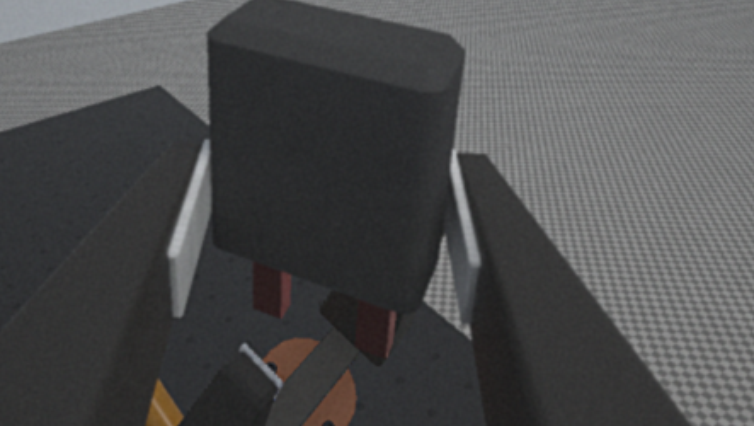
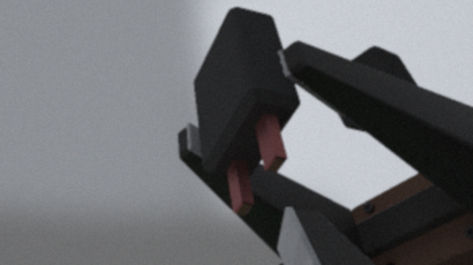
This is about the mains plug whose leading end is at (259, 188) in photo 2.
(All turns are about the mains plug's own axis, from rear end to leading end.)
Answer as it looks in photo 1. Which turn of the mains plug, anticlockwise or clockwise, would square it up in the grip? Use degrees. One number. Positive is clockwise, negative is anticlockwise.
-22
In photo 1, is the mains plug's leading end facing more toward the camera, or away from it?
Away
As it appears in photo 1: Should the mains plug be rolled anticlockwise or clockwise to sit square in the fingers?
Anticlockwise
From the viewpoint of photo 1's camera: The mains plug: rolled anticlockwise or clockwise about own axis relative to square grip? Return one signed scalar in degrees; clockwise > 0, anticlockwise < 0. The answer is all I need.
22
